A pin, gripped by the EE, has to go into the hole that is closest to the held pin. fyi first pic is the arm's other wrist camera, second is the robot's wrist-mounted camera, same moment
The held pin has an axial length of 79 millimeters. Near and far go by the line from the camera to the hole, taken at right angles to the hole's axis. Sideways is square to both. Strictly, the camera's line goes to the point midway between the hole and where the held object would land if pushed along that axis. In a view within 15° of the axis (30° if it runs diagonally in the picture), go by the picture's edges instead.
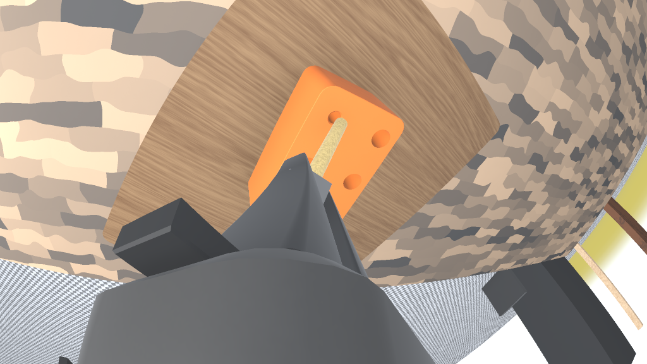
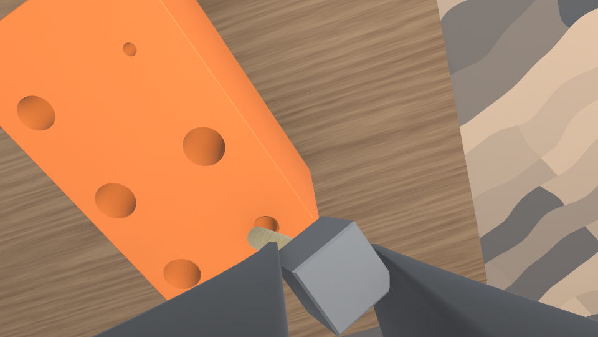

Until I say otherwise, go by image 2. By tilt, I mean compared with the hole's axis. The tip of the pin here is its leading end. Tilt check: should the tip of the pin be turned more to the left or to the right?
right
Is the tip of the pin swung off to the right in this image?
No.
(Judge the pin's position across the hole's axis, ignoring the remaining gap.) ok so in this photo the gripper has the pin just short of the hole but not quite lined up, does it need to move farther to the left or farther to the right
farther to the right
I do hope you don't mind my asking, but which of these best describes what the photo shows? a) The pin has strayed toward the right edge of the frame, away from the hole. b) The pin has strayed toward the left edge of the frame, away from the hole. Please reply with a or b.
b
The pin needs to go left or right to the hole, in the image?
Right
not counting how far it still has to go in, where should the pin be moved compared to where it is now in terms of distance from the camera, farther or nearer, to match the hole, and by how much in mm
nearer, 1 mm
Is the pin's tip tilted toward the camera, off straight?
No.
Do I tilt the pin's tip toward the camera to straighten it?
Yes.
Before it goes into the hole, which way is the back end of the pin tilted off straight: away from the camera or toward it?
The back end is tilted 28° toward the camera.
